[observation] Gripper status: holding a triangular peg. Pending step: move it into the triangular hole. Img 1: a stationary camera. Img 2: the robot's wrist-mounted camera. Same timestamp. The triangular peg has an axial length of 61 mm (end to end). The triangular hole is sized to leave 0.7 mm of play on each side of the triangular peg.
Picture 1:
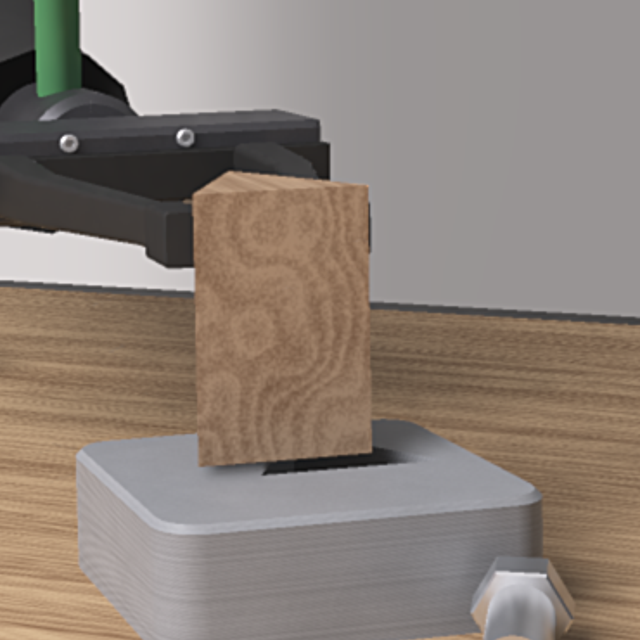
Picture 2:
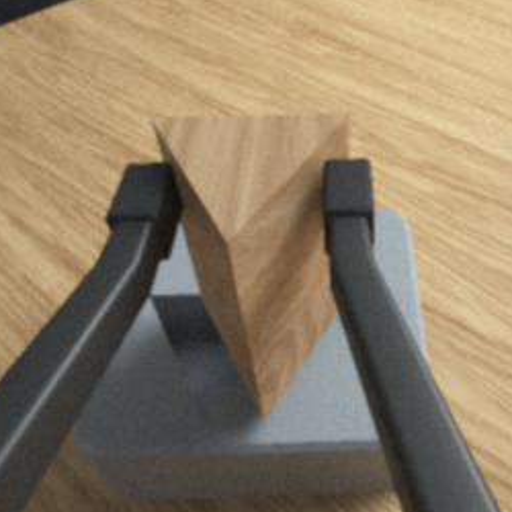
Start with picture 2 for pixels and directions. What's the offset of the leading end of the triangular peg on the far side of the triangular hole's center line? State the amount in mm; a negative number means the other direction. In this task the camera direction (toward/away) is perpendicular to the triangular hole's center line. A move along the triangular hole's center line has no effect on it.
-6.6

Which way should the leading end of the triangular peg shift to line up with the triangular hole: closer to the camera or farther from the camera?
Farther

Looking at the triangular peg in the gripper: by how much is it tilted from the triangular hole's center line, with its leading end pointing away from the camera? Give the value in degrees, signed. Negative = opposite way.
-1

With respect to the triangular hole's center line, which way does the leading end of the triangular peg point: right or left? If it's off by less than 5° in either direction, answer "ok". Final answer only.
ok
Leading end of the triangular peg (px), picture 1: (267, 446)
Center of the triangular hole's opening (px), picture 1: (331, 454)
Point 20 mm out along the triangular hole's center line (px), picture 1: (330, 368)
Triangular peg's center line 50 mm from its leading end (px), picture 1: (263, 230)
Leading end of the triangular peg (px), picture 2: (272, 333)
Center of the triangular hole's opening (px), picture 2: (219, 331)
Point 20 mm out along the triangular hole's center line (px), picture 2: (206, 285)
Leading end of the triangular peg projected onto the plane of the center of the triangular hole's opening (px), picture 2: (273, 338)
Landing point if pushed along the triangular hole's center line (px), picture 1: (267, 457)
